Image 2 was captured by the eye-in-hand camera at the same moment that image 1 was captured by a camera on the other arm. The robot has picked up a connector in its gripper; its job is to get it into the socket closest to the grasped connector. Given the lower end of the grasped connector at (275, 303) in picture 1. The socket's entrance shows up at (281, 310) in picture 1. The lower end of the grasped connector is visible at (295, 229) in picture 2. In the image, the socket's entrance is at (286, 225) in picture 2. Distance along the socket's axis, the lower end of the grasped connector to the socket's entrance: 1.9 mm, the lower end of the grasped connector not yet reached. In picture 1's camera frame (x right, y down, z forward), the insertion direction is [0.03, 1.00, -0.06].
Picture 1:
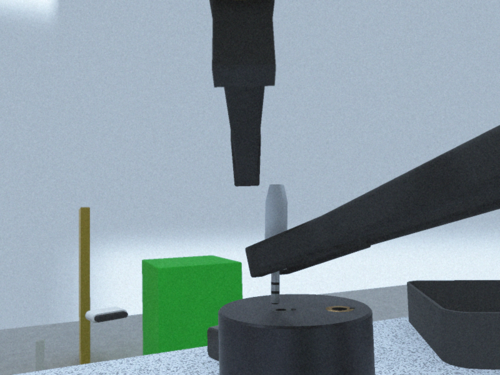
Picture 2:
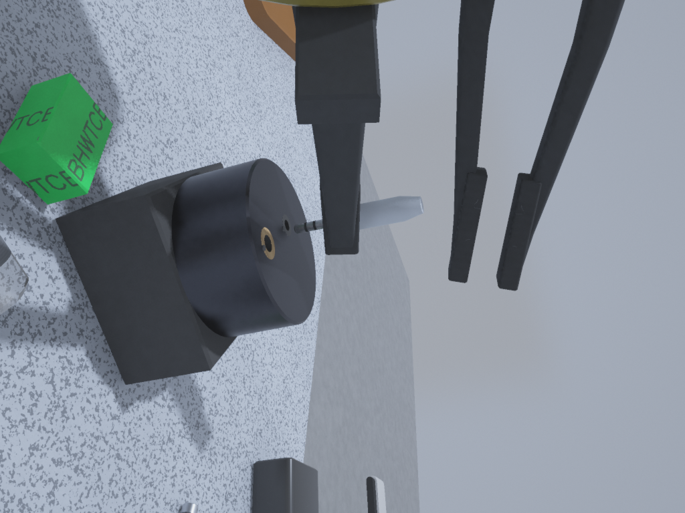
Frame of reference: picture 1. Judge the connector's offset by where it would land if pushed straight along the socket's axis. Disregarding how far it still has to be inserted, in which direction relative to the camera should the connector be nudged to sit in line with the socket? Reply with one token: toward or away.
toward
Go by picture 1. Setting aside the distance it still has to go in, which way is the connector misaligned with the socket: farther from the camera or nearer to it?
Farther
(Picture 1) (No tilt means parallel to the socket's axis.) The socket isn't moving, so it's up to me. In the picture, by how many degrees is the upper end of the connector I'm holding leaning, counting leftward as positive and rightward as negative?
-3°
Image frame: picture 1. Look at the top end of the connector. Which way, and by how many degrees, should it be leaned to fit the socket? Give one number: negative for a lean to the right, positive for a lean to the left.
+3°
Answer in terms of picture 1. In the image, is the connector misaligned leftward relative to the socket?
Yes
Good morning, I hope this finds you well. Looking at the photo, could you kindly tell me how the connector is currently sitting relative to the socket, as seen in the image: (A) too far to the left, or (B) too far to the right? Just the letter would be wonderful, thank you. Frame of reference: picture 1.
A
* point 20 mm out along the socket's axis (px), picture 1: (279, 259)
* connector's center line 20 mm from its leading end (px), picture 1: (275, 253)
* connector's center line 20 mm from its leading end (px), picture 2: (345, 219)
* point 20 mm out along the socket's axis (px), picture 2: (337, 213)
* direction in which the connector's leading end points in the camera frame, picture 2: [-0.94, 0.16, 0.28]
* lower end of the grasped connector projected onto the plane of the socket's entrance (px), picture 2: (290, 230)
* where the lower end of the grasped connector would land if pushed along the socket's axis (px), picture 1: (275, 308)
